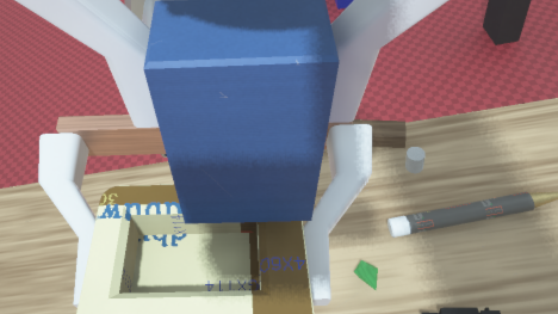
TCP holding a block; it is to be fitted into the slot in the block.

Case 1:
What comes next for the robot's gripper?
Move the block 16.7 mm left and 10.2 mm towards the camera. Then push it straight in.

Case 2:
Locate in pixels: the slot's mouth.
[191, 247]

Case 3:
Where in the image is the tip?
[247, 192]

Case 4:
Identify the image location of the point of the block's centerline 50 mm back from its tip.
[241, 59]

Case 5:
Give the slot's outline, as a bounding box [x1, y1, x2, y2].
[117, 208, 261, 290]

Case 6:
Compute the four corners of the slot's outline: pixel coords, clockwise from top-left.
[129, 211], [257, 208], [261, 287], [117, 290]

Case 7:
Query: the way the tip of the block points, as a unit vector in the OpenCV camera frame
[0.05, 0.66, 0.75]

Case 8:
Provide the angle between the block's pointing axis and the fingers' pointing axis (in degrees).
3°

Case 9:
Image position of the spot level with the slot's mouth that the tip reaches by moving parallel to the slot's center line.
[247, 205]

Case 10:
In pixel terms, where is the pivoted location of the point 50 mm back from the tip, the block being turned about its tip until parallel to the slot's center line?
[243, 55]
